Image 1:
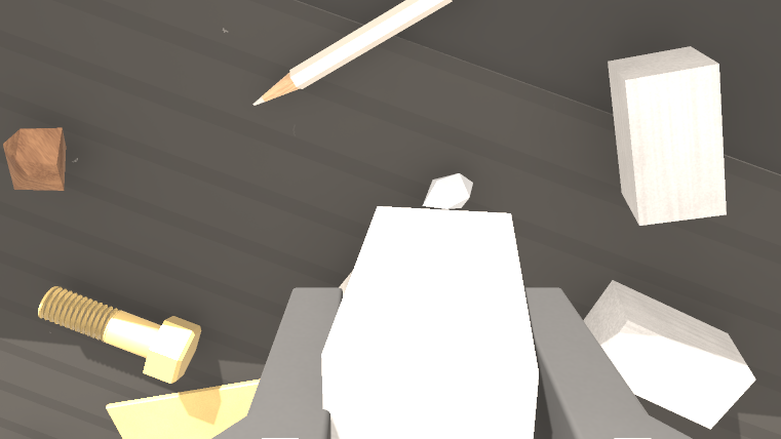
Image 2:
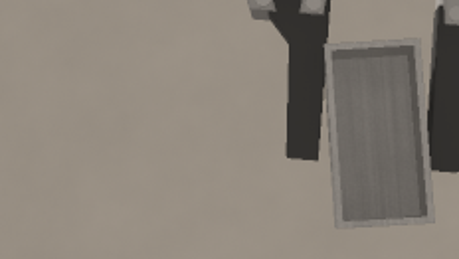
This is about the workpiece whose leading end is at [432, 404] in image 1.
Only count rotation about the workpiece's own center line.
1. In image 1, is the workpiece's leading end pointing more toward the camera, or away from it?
away
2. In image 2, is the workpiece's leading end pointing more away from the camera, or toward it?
toward
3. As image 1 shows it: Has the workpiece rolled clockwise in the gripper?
yes
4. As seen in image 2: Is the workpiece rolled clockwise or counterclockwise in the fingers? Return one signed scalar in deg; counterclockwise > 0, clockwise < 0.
8.3
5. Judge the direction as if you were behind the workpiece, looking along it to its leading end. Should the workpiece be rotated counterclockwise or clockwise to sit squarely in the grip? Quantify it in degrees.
8.3 degrees counterclockwise
